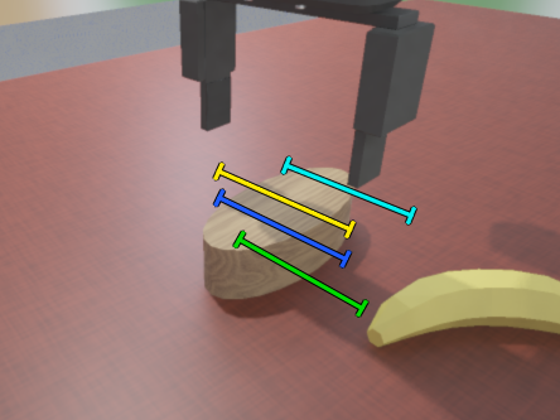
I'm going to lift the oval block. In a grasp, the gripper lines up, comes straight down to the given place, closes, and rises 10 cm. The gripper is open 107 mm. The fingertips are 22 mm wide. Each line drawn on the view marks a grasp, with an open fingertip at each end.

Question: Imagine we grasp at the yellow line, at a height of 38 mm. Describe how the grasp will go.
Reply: The fingers miss it, and close on air.
